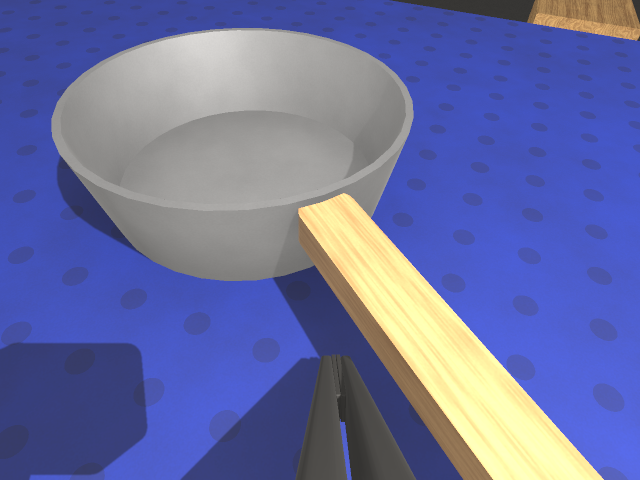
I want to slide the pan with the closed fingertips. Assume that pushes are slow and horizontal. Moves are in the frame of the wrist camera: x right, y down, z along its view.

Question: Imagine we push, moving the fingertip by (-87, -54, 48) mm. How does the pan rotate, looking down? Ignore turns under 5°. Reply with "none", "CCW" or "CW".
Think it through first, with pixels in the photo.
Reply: The push goes from (335, 365) to (140, 216).
In the photo, it goes mostly left.
The center of mass is at (252, 161). Projected to the push's height, it's at (253, 167).
The push's line passes below the center of mass.
Pushing left, below the center of mass, turns it clockwise.
Answer: CW
